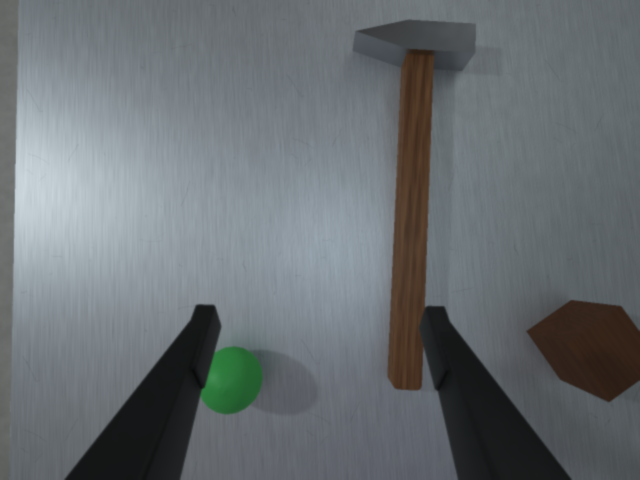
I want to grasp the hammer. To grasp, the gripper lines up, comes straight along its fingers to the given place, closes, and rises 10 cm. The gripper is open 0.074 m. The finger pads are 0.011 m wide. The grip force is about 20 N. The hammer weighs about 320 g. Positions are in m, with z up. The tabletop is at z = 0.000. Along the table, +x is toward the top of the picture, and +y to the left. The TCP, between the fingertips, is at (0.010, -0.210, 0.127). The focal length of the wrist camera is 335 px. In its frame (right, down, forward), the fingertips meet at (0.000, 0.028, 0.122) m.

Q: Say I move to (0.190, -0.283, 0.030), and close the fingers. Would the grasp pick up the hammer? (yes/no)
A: no
